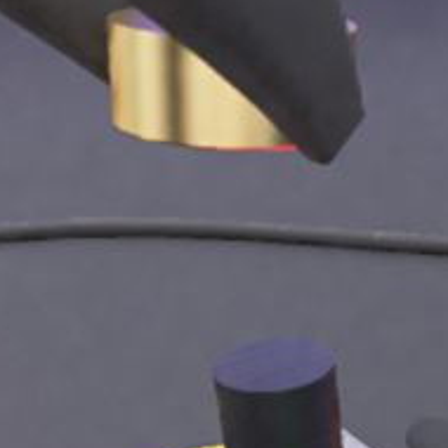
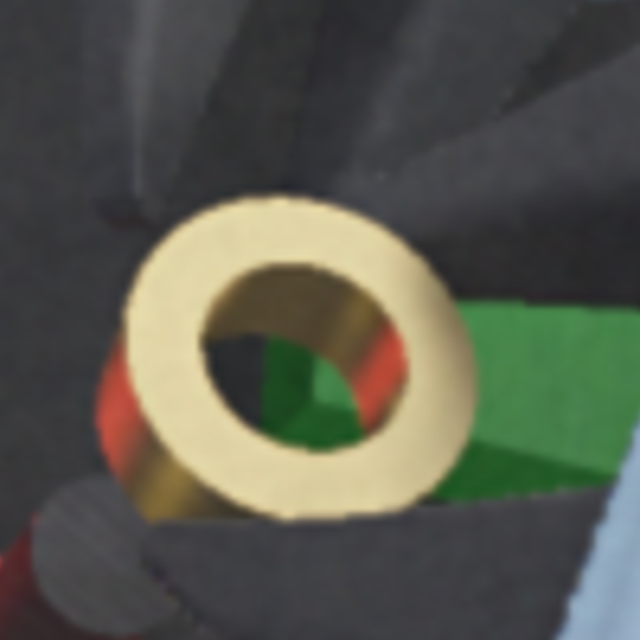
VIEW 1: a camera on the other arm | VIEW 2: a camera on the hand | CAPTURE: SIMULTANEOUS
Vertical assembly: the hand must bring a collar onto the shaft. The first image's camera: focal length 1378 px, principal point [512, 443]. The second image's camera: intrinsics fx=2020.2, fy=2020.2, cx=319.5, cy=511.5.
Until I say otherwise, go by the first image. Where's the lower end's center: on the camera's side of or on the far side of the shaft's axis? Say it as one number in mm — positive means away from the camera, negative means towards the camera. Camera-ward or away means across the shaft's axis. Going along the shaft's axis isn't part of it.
-2
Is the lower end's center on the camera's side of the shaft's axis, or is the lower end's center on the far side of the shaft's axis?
camera's side
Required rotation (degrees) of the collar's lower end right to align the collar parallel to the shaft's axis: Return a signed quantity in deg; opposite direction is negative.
6
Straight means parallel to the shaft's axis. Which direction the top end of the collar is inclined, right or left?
It is inclined to the right.
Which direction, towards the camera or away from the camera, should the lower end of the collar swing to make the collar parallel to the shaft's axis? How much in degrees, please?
4° away
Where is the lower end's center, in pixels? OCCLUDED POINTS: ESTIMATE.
[235, 124]
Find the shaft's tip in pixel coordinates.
[273, 363]
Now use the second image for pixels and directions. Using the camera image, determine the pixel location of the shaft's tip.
[112, 555]
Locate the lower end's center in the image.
[266, 423]
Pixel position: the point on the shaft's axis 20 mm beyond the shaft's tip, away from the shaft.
[202, 460]
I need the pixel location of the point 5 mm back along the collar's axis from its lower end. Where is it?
[286, 388]
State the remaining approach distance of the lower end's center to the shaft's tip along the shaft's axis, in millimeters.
26 mm
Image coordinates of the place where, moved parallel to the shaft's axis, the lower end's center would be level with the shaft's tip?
[140, 553]
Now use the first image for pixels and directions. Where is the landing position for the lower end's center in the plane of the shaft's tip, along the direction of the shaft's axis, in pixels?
[268, 373]
